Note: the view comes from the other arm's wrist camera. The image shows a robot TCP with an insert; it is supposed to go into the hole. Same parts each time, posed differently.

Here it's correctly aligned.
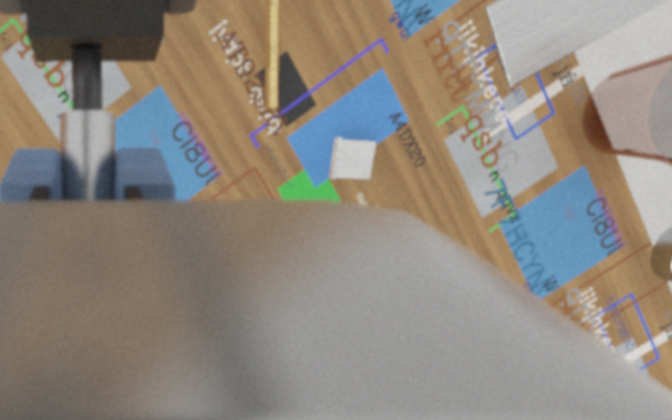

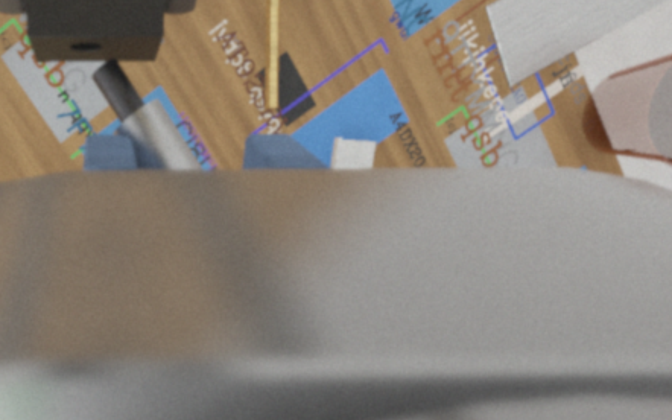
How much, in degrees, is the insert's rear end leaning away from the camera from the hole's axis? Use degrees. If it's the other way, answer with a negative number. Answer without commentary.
-4
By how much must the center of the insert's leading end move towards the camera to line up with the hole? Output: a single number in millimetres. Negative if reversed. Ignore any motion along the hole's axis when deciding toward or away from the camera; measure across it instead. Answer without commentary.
2.2
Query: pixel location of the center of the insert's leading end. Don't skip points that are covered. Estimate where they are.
(103, 67)

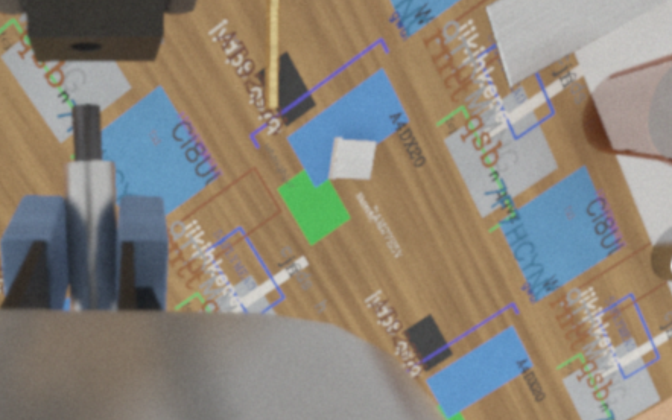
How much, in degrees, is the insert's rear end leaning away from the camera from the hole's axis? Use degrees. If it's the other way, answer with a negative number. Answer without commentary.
-1
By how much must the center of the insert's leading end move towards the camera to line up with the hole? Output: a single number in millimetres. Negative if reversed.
5.7
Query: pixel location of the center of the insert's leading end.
(85, 106)

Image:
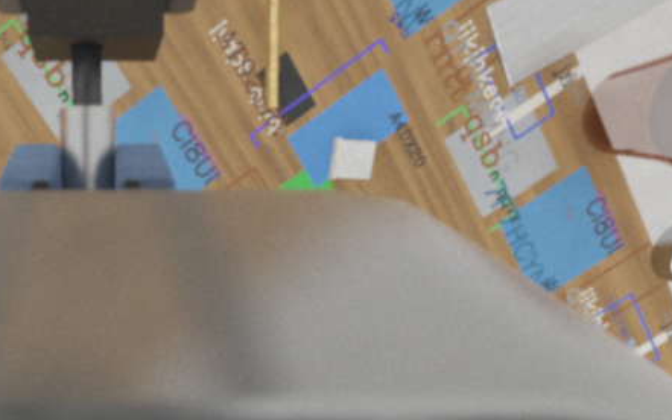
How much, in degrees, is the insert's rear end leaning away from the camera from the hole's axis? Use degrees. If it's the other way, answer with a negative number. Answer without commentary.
0
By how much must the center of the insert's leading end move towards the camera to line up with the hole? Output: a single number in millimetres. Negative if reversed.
0.0
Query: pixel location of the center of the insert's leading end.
(86, 48)

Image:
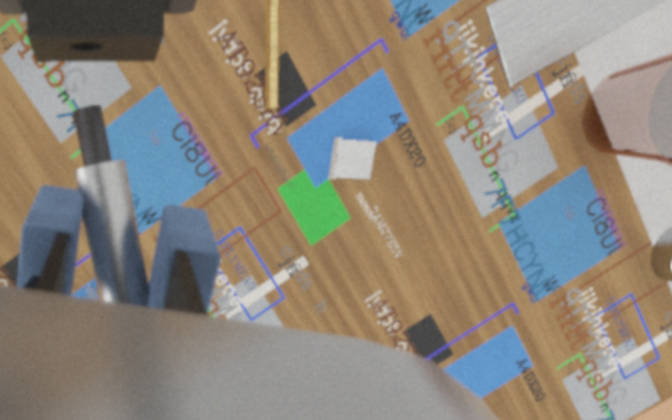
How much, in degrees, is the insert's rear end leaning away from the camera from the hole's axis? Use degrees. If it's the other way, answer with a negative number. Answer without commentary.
0
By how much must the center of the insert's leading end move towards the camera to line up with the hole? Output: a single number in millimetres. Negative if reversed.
2.6
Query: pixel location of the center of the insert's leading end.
(86, 108)

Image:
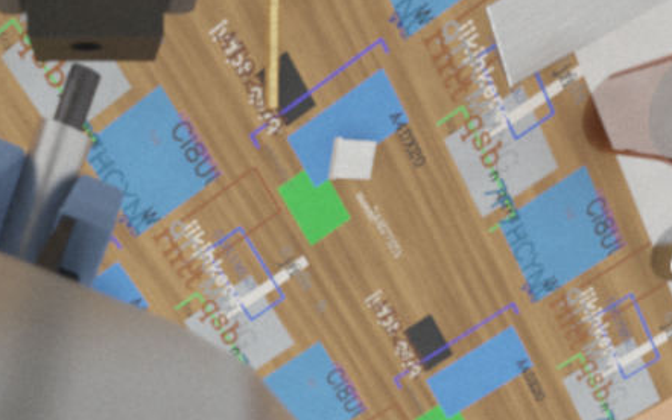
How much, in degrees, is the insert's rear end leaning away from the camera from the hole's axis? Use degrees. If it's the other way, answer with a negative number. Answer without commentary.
0
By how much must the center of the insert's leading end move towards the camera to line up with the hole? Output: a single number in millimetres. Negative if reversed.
-5.7
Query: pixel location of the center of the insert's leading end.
(86, 69)

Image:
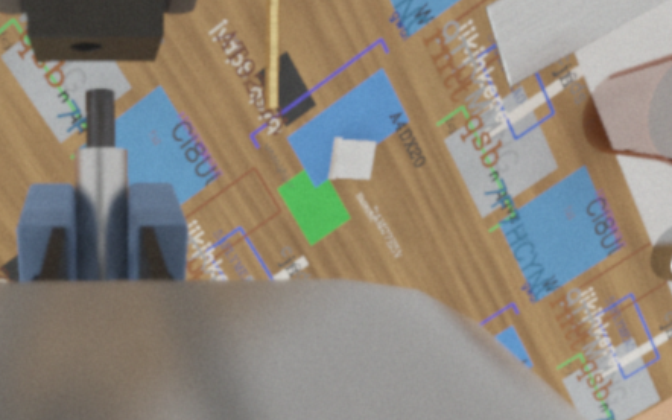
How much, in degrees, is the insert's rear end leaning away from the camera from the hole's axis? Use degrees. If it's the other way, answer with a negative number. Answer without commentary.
0
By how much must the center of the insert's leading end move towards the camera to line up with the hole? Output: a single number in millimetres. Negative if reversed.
2.0
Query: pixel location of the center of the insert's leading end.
(100, 91)
